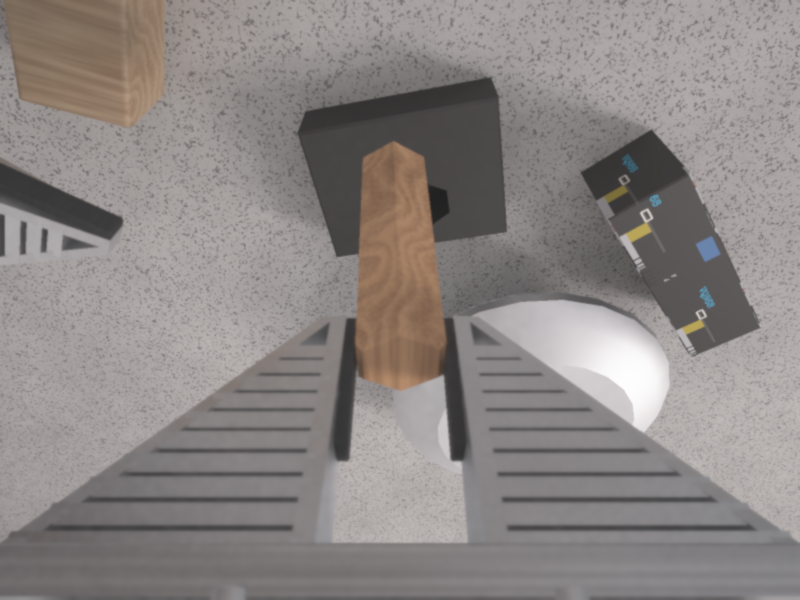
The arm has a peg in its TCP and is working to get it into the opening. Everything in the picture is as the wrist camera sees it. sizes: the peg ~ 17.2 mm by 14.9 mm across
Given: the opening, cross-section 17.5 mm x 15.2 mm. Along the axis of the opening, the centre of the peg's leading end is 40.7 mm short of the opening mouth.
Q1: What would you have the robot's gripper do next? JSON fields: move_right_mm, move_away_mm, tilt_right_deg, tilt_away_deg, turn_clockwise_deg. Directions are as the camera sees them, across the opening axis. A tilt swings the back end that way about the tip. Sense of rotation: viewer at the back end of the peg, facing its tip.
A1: {"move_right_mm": 9.4, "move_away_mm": 33.6, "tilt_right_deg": -2, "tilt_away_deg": -4, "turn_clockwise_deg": -10}

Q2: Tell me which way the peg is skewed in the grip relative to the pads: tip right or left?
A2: Left

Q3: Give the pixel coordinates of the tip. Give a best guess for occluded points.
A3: (393, 170)

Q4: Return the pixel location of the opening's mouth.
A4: (426, 205)

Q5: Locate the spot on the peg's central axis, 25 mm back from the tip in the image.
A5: (395, 230)

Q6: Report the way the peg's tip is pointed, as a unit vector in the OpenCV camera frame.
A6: [-0.03, -0.70, 0.72]

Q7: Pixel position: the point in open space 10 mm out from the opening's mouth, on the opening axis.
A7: (427, 220)

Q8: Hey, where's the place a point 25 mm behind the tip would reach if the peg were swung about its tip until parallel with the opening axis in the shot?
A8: (391, 223)

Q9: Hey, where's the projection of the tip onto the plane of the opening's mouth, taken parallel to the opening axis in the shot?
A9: (395, 110)
